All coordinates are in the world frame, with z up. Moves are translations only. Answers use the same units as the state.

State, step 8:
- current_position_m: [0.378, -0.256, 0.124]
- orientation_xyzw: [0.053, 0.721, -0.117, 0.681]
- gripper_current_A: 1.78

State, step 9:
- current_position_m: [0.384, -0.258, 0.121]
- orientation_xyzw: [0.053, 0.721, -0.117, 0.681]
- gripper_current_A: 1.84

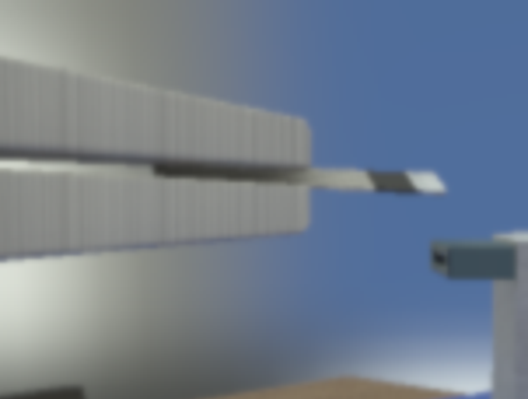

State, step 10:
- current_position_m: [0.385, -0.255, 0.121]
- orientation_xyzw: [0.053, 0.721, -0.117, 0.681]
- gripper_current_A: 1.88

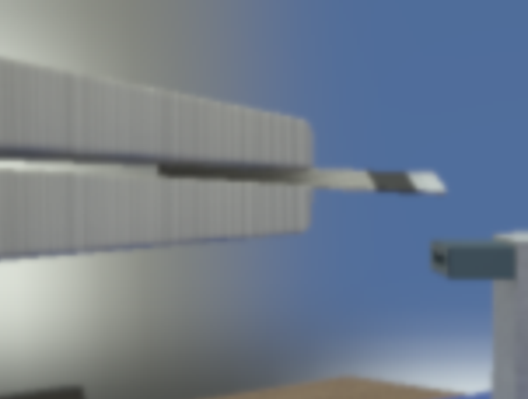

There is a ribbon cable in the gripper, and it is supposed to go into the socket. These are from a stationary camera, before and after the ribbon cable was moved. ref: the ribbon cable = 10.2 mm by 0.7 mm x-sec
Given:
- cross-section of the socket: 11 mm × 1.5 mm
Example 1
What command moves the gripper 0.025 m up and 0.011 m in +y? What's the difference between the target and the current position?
[0.000, 0.011, 0.025]
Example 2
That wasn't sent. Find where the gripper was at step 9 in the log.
[0.384, -0.258, 0.121]
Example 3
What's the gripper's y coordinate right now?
-0.255 m
